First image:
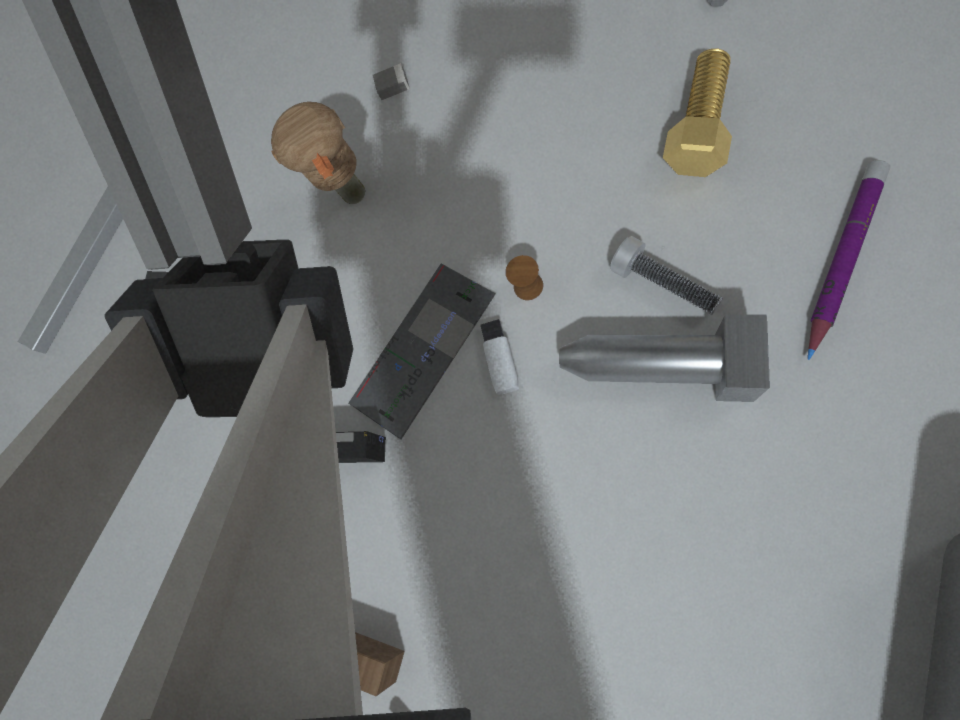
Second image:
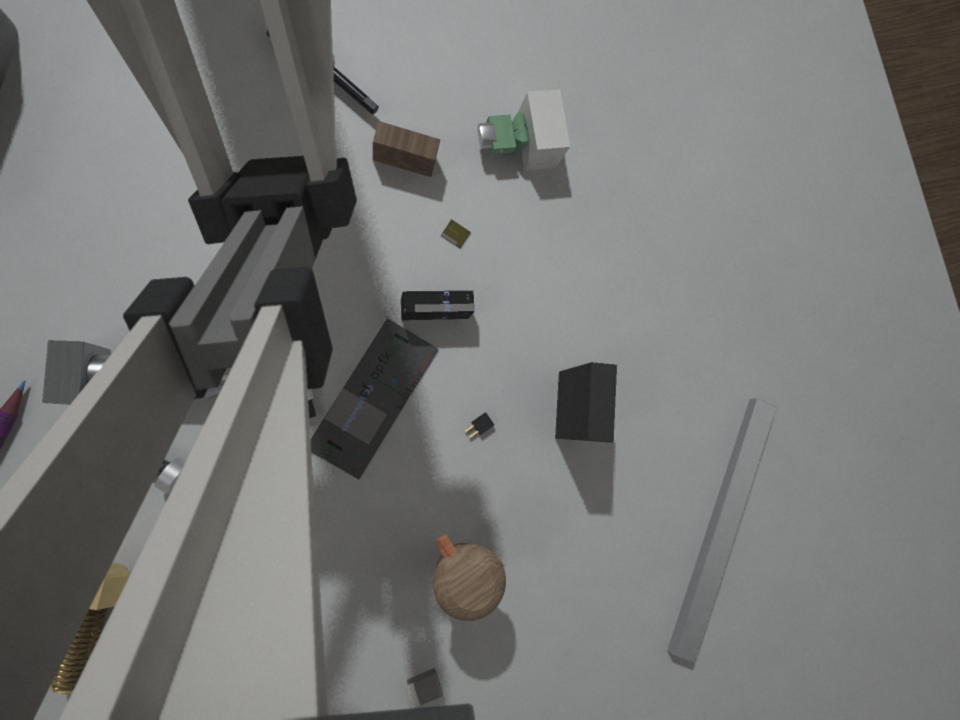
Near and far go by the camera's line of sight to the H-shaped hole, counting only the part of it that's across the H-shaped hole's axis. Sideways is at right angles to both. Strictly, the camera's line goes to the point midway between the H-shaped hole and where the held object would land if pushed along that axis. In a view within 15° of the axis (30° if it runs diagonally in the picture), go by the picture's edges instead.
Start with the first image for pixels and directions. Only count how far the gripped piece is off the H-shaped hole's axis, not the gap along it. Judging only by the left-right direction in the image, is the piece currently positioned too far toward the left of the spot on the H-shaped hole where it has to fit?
Yes
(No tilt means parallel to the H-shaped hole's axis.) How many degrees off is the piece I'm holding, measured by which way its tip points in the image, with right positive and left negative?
2°
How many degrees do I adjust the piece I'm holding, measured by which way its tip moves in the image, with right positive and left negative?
-2°
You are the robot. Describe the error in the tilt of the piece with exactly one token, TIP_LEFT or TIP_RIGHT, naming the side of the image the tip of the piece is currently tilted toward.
TIP_RIGHT
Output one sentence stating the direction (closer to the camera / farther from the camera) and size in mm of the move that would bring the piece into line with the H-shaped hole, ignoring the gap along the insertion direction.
Move it 2 mm closer to the camera.
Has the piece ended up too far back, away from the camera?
Yes
